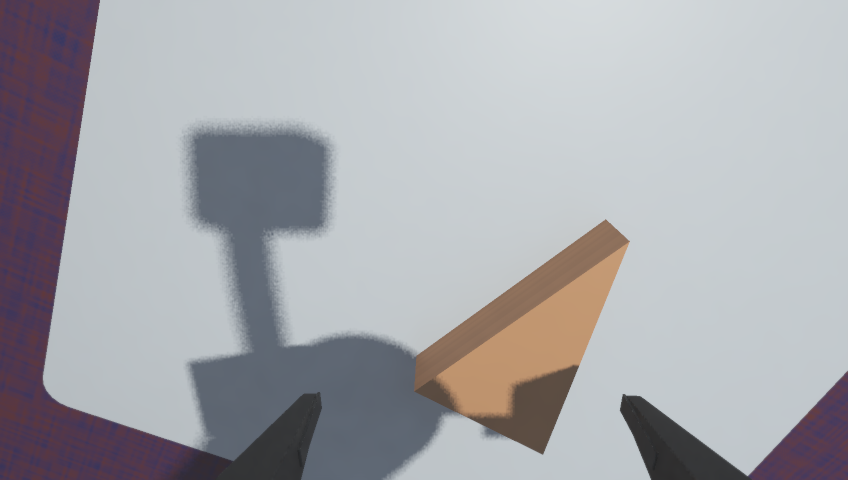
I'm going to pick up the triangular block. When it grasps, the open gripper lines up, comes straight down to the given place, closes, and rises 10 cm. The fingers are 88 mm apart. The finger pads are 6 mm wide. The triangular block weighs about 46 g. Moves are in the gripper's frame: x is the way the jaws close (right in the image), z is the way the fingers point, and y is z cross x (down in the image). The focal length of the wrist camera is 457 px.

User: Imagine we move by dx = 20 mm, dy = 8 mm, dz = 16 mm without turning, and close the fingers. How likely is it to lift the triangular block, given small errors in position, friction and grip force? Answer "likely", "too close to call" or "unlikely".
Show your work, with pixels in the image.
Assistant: Open fingertips: (392, 388) and (659, 390)
Their height above the table: 30 mm
Way in: clear.
Between the pads: nothing. They close 8 mm short of it.
Answer: unlikely

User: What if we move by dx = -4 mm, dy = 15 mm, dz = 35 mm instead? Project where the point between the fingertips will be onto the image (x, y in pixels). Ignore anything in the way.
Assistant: (451, 367)

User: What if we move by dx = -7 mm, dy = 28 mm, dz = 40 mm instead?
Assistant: (442, 387)

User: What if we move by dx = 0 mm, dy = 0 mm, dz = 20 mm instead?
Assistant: (465, 360)
